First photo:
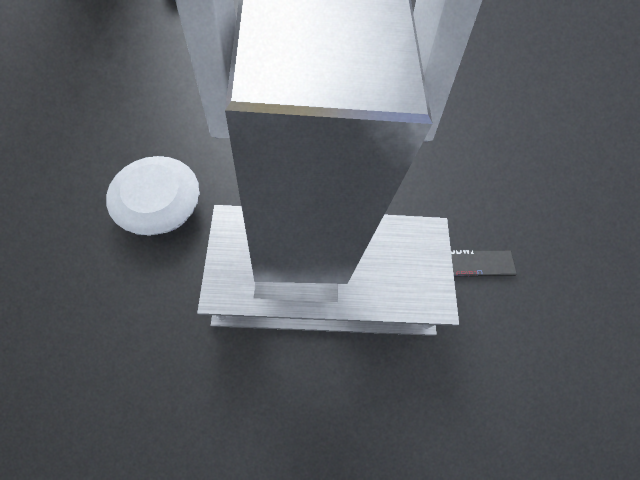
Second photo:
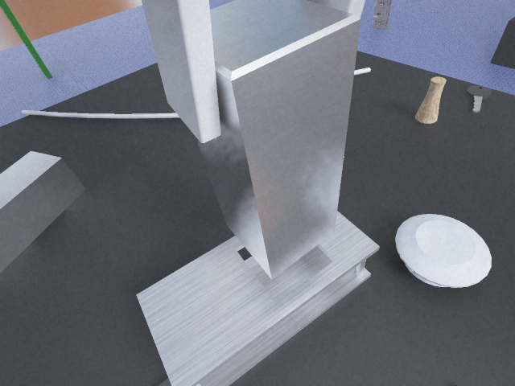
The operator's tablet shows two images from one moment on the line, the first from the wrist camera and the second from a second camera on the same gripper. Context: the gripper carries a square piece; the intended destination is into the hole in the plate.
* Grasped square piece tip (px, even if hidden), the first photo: (301, 241)
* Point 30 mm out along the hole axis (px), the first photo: (299, 237)
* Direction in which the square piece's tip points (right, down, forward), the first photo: [-0.10, 0.42, 0.90]
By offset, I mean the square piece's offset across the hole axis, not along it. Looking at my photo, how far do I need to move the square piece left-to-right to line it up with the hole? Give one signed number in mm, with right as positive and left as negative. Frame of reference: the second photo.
+1.0 mm
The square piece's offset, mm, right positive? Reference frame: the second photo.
-1.0 mm
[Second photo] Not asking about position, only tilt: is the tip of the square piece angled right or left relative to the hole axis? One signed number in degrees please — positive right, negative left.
0.5
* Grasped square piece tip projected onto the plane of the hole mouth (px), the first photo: (300, 260)
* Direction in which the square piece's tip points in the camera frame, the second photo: [0.12, 0.65, 0.75]
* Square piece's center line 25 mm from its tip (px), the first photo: (305, 215)
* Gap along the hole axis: 25.0 mm
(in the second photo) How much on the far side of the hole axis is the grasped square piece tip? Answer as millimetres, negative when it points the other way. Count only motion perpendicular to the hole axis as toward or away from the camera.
-0.7
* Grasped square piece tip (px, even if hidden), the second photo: (278, 229)
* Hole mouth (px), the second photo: (283, 254)
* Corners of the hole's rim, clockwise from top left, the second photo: (235, 248), (289, 215), (335, 260), (275, 302)
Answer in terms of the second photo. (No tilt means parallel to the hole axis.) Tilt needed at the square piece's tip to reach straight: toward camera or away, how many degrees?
Toward, 2.8°
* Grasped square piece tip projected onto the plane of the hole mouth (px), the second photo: (281, 255)
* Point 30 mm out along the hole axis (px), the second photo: (280, 222)
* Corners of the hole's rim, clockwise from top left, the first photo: (261, 221), (338, 226), (338, 302), (253, 298)
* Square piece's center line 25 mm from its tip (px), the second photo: (275, 199)
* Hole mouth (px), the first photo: (298, 260)
